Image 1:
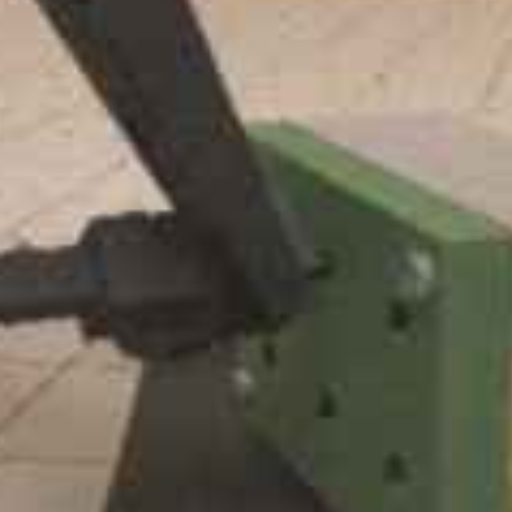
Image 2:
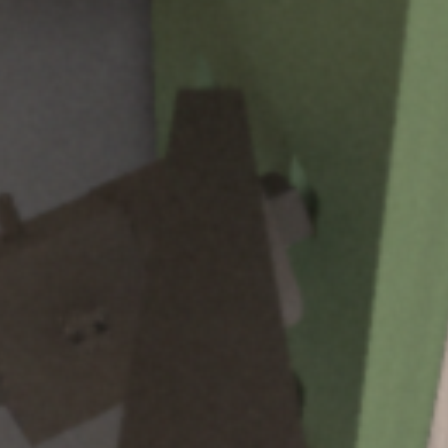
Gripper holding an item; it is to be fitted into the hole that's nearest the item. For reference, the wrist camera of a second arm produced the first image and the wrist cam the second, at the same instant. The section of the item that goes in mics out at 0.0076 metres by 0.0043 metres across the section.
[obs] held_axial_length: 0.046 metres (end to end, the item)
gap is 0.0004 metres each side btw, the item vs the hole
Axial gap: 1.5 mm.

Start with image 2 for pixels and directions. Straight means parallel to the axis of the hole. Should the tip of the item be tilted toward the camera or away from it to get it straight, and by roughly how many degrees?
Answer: Away from the camera, 4°
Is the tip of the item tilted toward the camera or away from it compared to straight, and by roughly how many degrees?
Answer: Toward the camera, 4°
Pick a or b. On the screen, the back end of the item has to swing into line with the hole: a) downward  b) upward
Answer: b
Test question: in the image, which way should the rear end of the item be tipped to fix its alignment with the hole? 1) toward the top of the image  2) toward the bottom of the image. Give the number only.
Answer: 1
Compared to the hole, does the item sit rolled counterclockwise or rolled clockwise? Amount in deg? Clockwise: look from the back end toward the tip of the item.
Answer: Counterclockwise, 32 degrees
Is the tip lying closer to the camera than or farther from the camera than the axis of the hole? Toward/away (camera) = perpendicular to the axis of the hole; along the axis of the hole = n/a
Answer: Closer
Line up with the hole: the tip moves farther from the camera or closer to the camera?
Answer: Farther
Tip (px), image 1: (312, 260)
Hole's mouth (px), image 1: (325, 270)
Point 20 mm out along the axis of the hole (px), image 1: (182, 281)
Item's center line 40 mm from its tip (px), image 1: (20, 287)
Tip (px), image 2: (296, 207)
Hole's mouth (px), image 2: (304, 203)
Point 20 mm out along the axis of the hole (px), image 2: (113, 270)
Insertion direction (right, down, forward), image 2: [0.89, -0.29, 0.35]
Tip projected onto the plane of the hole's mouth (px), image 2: (310, 202)
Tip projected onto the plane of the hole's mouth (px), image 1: (322, 259)
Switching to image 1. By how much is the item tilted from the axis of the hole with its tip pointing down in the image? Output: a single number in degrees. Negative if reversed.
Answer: -1
